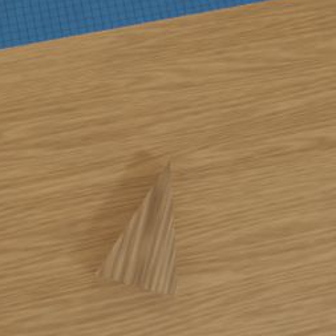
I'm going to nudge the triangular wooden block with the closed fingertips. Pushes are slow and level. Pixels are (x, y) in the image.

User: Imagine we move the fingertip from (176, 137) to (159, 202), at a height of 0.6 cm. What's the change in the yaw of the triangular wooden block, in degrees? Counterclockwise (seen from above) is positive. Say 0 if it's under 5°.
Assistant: 0
